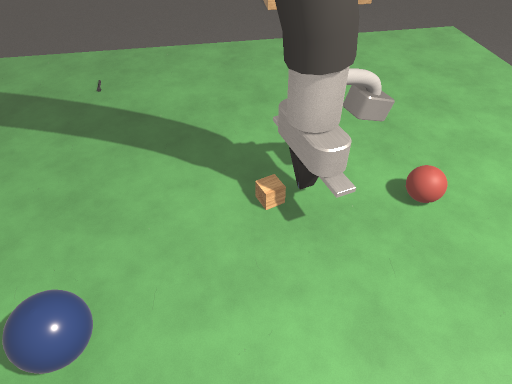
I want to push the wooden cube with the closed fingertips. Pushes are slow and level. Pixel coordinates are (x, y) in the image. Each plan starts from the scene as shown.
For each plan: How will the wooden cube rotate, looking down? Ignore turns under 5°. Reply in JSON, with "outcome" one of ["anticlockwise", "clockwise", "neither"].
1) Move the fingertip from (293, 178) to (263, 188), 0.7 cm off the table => {"outcome": "anticlockwise"}
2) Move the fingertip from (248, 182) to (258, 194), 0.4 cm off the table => {"outcome": "anticlockwise"}
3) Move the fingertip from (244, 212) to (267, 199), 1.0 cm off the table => {"outcome": "anticlockwise"}
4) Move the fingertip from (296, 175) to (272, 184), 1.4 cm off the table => {"outcome": "anticlockwise"}
